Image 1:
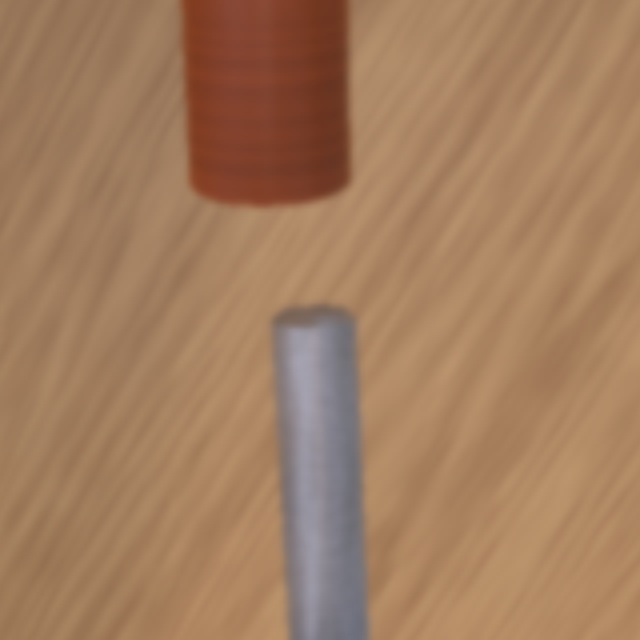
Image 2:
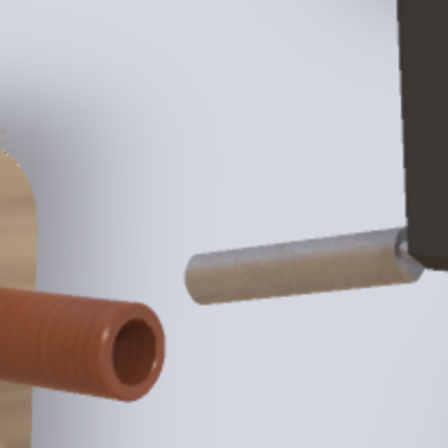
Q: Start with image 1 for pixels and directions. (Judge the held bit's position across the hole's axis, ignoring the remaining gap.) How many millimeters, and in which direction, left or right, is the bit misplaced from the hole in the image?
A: 2.8 mm, right

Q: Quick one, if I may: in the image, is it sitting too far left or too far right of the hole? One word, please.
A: right

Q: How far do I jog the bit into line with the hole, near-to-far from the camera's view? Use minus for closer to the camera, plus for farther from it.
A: +9.1 mm

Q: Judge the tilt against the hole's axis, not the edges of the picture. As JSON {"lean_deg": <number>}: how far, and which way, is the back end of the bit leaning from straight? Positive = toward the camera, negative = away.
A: {"lean_deg": 10}

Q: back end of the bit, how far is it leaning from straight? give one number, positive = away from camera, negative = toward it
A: -10°

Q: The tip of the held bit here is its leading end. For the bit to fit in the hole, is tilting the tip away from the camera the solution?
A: No
